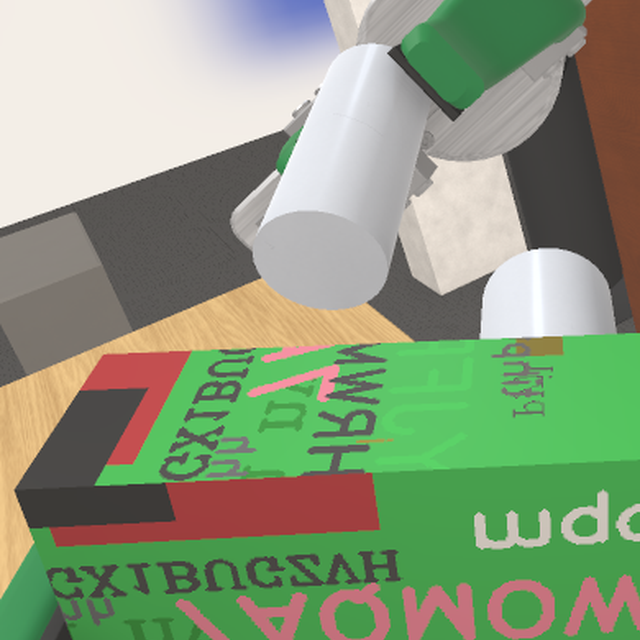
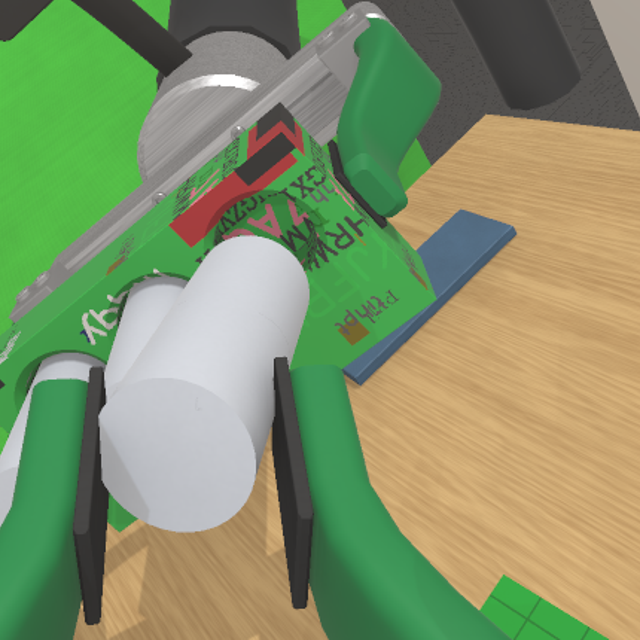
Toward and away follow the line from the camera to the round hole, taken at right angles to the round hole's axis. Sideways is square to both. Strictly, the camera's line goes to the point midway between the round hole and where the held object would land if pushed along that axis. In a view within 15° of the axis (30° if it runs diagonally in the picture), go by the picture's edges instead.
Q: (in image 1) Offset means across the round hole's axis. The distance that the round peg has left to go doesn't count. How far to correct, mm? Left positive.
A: -6.6 mm

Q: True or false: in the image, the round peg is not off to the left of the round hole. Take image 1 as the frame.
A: False

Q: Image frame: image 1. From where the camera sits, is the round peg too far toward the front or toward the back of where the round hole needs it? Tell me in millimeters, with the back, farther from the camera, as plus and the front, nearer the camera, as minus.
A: -5.8 mm

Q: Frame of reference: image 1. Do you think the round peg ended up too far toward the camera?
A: Yes

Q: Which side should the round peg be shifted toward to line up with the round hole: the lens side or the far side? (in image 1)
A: the far side

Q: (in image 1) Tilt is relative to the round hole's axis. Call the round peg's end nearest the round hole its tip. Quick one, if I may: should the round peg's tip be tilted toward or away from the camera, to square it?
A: Toward

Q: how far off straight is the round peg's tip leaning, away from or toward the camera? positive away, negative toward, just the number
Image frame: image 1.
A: +11.6°

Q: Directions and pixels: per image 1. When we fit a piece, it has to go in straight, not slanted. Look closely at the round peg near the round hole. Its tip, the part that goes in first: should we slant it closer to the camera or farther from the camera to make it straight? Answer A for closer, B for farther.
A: A
